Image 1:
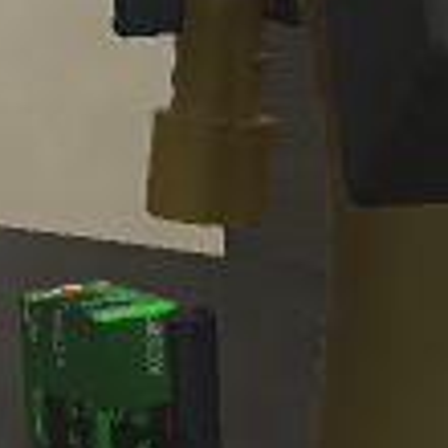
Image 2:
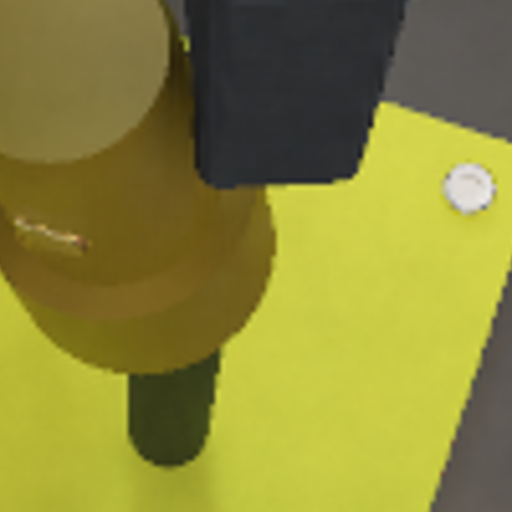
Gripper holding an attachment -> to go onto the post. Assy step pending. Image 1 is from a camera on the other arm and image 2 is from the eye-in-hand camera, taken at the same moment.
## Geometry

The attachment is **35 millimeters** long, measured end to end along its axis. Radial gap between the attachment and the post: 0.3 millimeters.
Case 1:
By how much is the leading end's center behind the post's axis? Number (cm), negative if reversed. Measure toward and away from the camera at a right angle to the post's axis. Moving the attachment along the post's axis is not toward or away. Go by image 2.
-0.29
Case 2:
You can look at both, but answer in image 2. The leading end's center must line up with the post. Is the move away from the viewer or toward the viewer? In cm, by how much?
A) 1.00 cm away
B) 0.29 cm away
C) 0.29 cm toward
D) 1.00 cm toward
B
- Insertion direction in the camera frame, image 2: [0.06, 0.28, 0.96]
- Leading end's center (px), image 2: (142, 246)
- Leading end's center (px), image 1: (206, 216)
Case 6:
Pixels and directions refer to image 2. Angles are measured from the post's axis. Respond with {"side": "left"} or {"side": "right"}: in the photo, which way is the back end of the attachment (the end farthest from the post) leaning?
{"side": "left"}
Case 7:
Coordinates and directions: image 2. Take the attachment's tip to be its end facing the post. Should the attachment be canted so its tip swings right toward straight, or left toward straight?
Left
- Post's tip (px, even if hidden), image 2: (184, 255)
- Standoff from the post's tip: 1.14 cm
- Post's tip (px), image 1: (189, 305)
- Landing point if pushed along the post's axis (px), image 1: (210, 300)
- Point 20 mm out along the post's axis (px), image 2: (193, 162)
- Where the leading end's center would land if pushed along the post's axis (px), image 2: (140, 294)
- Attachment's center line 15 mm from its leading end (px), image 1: (215, 104)
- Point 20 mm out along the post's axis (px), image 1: (182, 156)
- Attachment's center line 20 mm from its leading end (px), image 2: (96, 145)
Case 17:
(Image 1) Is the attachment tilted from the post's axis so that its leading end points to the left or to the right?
Left
